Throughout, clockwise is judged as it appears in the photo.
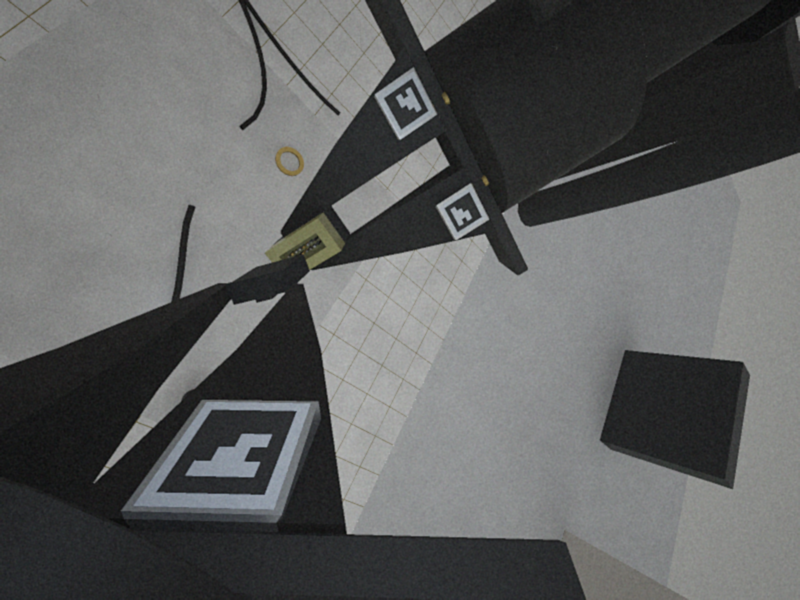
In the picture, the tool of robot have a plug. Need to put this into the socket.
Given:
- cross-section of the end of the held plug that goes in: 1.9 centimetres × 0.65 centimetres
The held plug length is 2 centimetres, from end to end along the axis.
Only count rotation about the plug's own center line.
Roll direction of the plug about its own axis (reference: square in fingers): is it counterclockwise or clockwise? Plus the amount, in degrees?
15° counterclockwise
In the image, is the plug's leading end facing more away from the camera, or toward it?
away
